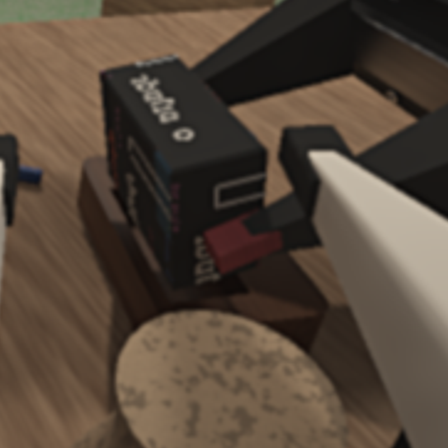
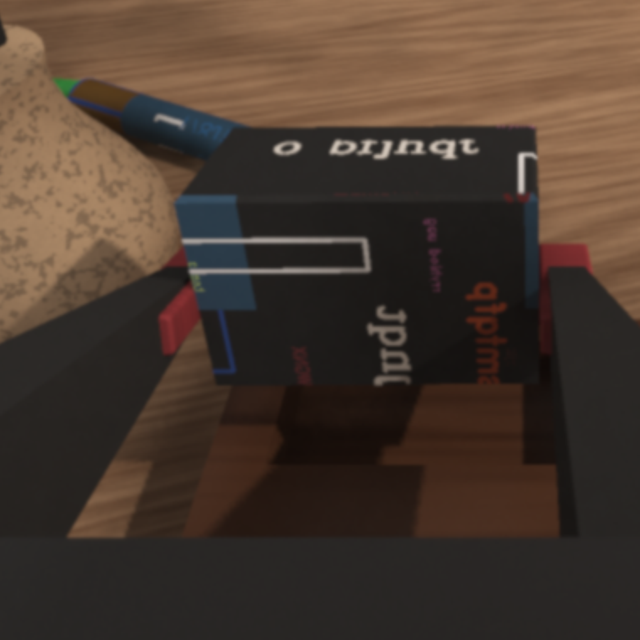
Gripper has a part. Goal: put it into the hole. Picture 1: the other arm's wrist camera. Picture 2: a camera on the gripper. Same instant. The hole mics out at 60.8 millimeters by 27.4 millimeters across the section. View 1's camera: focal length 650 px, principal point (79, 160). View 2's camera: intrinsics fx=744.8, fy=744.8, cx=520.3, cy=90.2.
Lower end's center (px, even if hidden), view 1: (176, 217)
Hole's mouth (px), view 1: (173, 236)
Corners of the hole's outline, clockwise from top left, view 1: (109, 188), (176, 185), (251, 293), (170, 302)
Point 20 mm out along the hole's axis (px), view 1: (185, 187)
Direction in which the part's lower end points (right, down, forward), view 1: [0.10, 0.82, 0.57]
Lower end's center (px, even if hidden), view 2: (389, 337)
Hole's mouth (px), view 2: (428, 398)
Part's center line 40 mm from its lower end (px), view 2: (371, 165)
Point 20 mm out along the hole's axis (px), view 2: (420, 342)
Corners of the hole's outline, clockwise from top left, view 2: (298, 340), (571, 340), (578, 464), (264, 464)
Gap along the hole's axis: 13.7 mm
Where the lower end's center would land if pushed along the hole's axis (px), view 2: (396, 375)
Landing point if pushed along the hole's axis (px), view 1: (167, 251)
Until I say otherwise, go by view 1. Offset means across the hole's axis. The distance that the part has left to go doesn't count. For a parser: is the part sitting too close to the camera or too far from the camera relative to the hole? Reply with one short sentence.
It is too close to the camera.
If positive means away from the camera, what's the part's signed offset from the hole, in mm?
-9.1 mm
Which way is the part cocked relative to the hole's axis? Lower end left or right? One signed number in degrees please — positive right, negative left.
11.4
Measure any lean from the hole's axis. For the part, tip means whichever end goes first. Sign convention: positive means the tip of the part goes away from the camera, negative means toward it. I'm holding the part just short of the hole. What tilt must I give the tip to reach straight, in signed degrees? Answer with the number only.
-7.4
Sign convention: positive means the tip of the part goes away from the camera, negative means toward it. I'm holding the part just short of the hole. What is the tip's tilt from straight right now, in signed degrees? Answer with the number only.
7.4
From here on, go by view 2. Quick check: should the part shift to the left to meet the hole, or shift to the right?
It should shift to the right.
